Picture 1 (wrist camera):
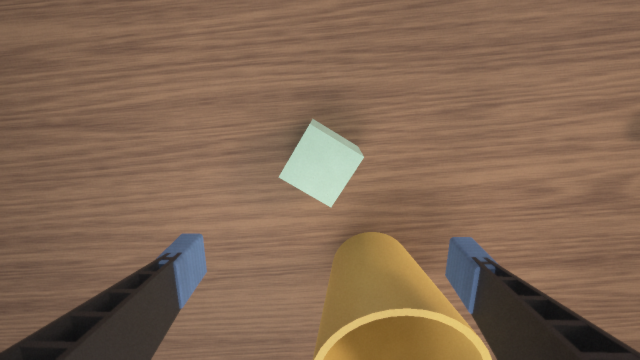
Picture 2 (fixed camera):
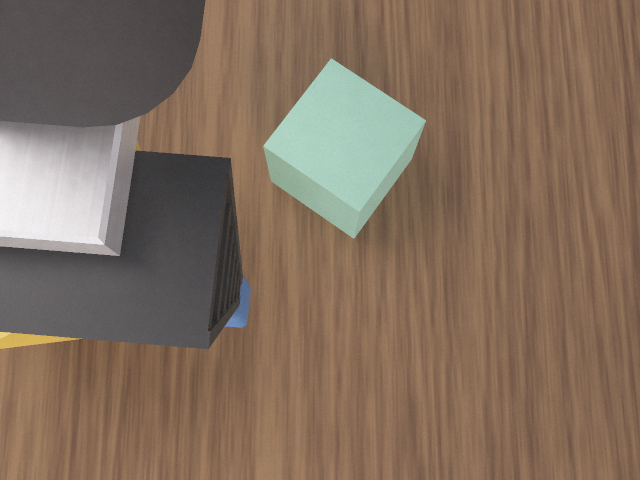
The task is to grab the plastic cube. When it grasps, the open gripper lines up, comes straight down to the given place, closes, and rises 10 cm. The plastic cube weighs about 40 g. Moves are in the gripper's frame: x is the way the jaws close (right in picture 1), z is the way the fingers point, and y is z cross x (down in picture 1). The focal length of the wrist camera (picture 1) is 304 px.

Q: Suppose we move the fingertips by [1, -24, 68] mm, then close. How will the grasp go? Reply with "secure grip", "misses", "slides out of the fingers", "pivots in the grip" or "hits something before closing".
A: secure grip

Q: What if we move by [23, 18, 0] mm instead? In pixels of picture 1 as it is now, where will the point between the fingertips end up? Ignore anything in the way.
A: [376, 291]

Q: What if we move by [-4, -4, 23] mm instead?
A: [317, 225]
